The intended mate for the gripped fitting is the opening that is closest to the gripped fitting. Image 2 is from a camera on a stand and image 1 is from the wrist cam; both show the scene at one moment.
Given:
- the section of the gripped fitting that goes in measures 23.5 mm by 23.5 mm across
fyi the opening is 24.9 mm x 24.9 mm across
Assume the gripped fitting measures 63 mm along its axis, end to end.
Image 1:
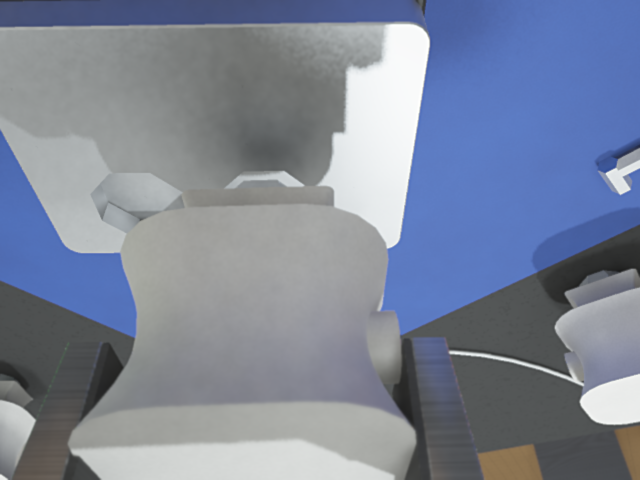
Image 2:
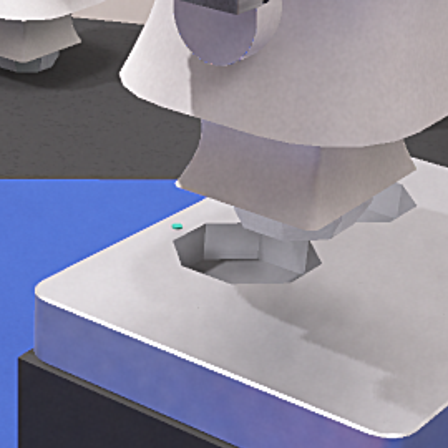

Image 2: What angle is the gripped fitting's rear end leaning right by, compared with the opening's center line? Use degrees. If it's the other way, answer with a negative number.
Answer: -1
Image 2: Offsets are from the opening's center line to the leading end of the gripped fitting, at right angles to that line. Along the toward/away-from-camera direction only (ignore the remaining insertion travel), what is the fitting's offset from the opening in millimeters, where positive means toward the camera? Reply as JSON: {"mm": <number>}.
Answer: {"mm": 5}
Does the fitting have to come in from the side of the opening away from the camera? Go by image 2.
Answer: No
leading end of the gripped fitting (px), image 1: [263, 207]
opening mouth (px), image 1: [267, 205]
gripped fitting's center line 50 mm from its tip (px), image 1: [254, 395]
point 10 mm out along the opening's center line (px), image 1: [265, 232]
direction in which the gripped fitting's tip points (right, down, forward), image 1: [-0.03, -0.75, 0.66]
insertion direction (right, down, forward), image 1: [-0.01, -0.75, 0.66]
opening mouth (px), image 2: [246, 252]
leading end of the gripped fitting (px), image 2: [293, 216]
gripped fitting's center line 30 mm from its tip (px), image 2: [312, 40]
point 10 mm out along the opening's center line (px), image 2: [251, 198]
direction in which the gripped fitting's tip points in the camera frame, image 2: [-0.03, 0.81, 0.58]
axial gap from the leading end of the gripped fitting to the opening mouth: 10 mm
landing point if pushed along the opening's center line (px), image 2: [287, 267]
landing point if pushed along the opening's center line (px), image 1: [265, 181]
